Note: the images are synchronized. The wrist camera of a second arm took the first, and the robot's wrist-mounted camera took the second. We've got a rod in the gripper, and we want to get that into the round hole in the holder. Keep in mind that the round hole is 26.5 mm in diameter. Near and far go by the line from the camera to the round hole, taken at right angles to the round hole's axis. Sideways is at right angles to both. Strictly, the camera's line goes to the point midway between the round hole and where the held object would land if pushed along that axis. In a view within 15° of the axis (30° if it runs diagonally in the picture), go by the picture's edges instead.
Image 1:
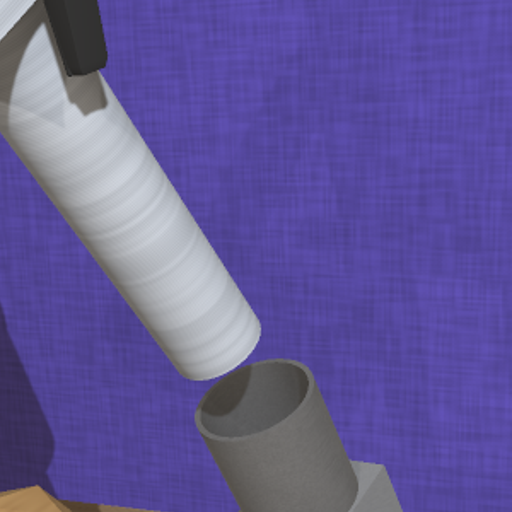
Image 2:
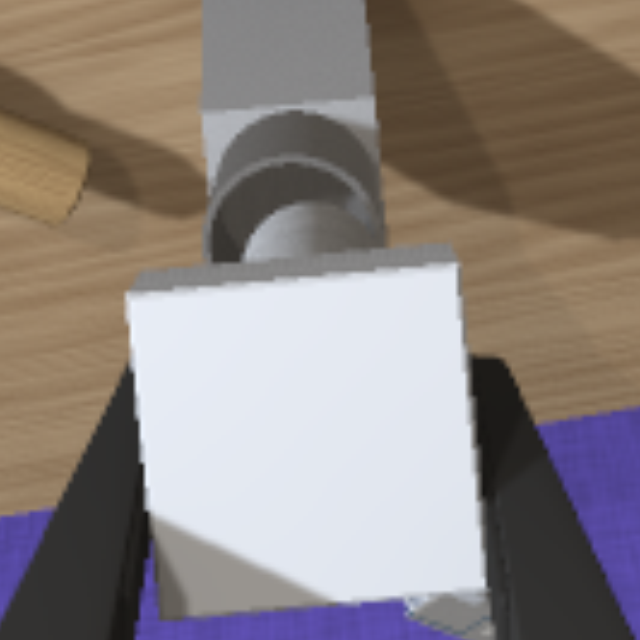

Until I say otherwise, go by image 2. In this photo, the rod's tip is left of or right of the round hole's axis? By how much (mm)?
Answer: 3.4 mm right
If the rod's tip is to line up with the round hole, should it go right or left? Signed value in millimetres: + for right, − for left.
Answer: -3.4
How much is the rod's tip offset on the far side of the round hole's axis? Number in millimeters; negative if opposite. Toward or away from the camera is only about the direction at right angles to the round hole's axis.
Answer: -0.3
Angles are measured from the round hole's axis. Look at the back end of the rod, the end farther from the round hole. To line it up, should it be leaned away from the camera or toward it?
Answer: Away
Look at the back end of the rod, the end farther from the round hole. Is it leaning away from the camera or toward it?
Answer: Toward it
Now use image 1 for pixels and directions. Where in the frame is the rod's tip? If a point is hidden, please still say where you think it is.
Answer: (217, 344)
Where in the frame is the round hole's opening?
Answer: (254, 398)
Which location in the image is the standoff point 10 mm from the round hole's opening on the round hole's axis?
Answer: (237, 364)
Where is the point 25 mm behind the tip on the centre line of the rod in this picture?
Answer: (159, 260)
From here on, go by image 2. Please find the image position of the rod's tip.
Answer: (312, 271)
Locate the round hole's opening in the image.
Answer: (292, 242)
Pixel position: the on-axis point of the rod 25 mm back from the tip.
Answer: (311, 301)
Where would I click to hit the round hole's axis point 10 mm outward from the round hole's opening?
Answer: (290, 261)
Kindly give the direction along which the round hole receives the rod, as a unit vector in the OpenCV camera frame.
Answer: [0.01, -0.19, 0.98]
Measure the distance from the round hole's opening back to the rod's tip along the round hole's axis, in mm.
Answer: 15.1
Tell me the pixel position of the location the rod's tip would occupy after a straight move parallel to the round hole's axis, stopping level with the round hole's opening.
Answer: (313, 241)
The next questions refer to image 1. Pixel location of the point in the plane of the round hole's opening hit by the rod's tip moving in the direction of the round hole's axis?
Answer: (243, 396)
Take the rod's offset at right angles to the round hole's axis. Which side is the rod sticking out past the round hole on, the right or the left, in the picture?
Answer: left
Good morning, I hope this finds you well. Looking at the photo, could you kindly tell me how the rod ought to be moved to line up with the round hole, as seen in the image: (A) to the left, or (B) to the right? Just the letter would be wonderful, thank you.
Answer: B
